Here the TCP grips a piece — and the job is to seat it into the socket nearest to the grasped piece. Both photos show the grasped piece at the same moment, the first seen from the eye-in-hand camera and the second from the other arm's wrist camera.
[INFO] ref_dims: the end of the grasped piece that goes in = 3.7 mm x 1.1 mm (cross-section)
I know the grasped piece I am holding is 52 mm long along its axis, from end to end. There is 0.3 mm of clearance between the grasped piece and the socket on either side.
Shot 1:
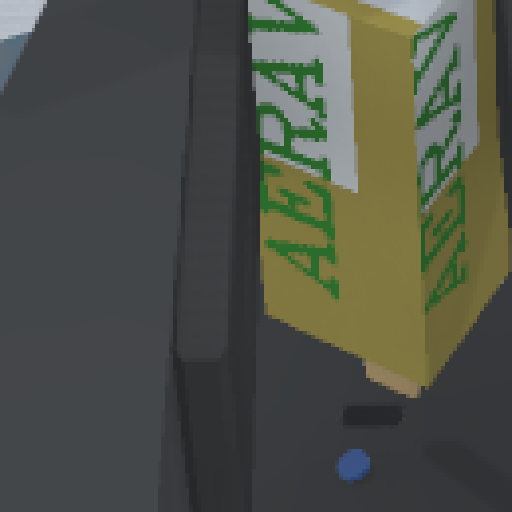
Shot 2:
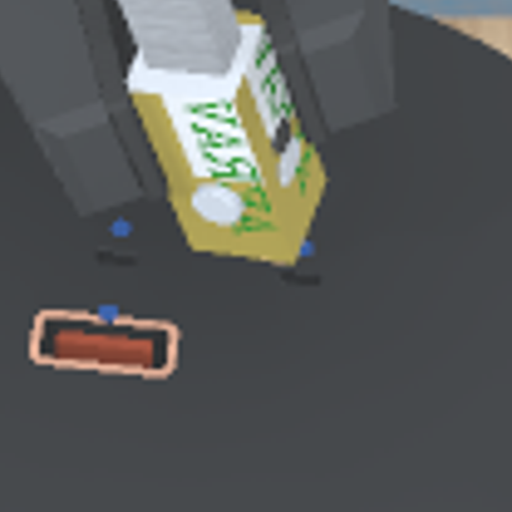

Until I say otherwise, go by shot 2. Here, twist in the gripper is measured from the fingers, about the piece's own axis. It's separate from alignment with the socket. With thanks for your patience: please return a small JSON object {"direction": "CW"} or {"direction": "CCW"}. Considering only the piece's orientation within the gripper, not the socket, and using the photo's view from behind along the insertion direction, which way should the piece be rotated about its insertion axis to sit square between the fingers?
{"direction": "CCW"}
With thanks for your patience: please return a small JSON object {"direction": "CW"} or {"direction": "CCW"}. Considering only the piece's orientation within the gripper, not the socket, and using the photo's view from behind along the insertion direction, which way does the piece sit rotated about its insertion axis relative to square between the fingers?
{"direction": "CW"}
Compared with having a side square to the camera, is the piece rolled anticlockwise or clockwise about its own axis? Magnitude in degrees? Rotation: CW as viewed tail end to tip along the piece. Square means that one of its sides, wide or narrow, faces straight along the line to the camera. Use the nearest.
Can't tell exactly from this view: probably between 55 degrees clockwise and 14 degrees clockwise. I'd look again from closer, or from another side.
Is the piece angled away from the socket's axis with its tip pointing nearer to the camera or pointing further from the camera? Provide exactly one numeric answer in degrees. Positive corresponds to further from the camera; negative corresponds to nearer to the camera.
6
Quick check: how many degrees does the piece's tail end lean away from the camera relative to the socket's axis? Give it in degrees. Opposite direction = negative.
-6
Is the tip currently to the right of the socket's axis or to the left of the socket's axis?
left
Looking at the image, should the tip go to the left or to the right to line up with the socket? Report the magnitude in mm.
right, 3 mm
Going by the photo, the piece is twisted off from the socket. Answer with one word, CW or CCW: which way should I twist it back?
CCW
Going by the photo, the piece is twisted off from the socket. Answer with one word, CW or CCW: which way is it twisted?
CW
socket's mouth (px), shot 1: (370,414)
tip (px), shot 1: (394,382)
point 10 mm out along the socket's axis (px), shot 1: (312,303)
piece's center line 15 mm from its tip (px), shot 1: (383,195)
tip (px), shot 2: (276,258)
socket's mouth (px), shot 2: (300,277)
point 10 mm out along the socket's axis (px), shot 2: (308,212)
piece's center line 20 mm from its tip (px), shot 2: (228,136)
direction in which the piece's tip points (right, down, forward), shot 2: [0.25, 0.54, 0.81]
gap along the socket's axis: 3 mm
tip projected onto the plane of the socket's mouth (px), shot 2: (274,276)
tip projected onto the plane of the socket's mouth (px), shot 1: (409,412)
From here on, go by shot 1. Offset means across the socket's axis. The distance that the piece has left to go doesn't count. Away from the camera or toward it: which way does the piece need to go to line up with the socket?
away
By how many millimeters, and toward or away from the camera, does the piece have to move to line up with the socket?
1 mm away from the camera.
